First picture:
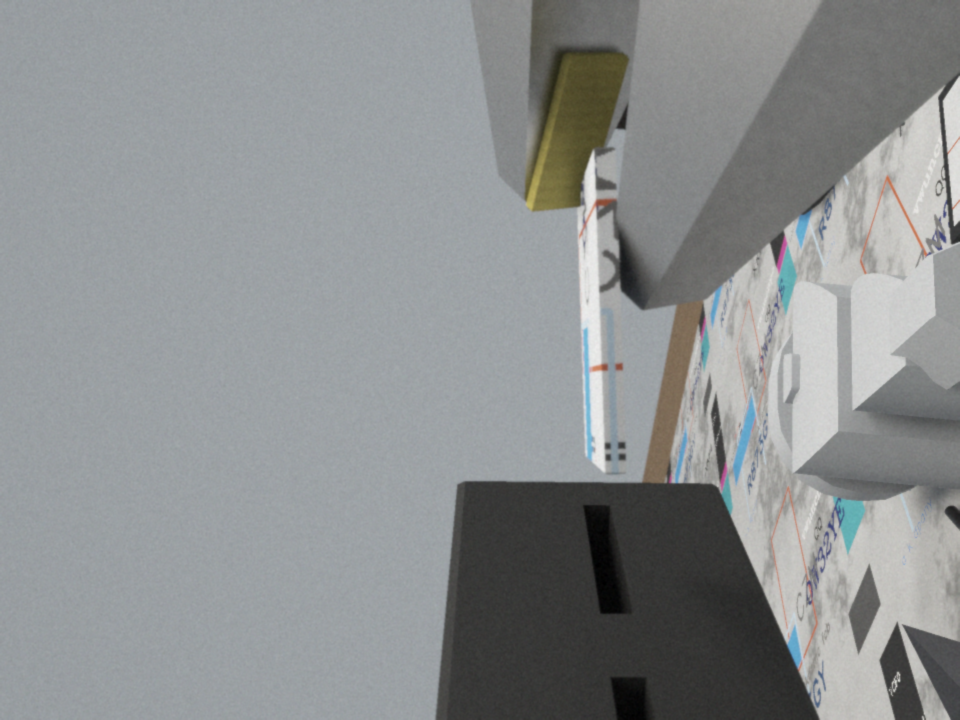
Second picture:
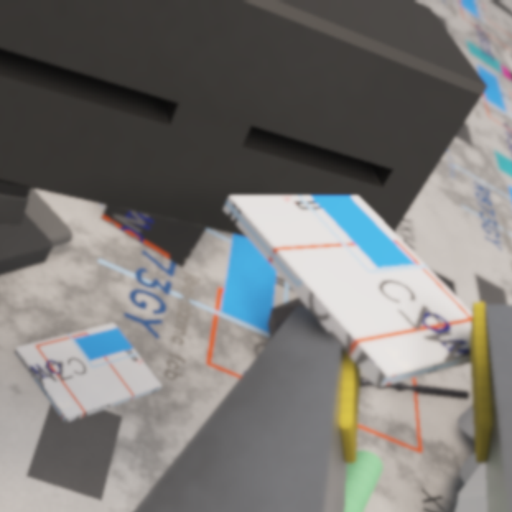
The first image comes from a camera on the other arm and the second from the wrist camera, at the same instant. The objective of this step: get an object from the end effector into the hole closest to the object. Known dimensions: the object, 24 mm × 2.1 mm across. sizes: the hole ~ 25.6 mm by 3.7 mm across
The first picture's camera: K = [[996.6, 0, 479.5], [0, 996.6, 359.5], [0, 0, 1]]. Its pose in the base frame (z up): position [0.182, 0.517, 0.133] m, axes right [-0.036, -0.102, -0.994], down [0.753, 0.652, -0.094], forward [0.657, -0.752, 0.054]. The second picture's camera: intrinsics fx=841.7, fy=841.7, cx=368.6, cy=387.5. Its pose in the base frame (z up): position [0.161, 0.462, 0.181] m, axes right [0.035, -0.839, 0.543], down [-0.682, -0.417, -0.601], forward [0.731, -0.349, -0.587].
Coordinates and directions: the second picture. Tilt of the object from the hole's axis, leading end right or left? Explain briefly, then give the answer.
Leading end at (294, 201)
30 mm back along its center line: (435, 354)
If it were straight, that would be at (360, 362)
The difference has a component of 72.5 px right
At about 8.5 px/mm, that's 72.5 / 8.5 = 8.5 mm
Its back end leans asin(8.5 / 30) = 16° that way, so its leading end points left
Answer: left
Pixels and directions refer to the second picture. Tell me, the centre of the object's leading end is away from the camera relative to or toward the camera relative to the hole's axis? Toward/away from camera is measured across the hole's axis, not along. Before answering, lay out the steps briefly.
The second picture: leading end at (294, 201), hole at (321, 158)
The first picture: leading end at (604, 464), hole at (605, 554)
Let g be the gap along the axis, d the offset away from the second picture's camera, and s the offset to the right in the second picture
s ≈ -6.0 mm
In the second picture it looks 3.6 mm out along the axis: 0.62 g + 0.79 d + 0.03 s = 3.6
In the first picture it looks 9.6 mm out along the axis: 0.86 g + 0.41 d + 0.31 s = 9.6
Solving: g = 17.6 mm, d = -9.1 mm
Answer: toward
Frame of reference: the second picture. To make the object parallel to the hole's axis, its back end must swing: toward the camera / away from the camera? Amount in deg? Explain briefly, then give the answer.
If it were straight, the object would be seen about 40° from end-on
It's seen about 55° from end-on
Its back end leans 55 - 40 = 15° away from the camera, so its leading end points toward the camera
Answer: 15 degrees toward
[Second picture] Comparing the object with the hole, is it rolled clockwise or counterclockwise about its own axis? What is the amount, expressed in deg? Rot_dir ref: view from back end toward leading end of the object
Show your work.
Across its leading end, its midline runs from (291, 207) to (298, 195)
Matched to the hole, that would run from (291, 207) to (298, 195)
So it's rolled about 0°
Answer: 0 degrees
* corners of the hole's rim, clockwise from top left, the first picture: (583, 505), (610, 505), (633, 614), (600, 613)
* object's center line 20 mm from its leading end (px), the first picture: (597, 281)
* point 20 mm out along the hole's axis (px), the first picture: (613, 406)
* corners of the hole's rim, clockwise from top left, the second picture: (251, 125), (393, 169), (382, 187), (241, 146)
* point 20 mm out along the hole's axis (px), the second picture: (358, 240)
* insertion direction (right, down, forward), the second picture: [-0.30, -0.74, 0.60]
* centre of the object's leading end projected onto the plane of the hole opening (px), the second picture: (265, 128)
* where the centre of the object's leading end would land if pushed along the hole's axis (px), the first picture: (597, 602)
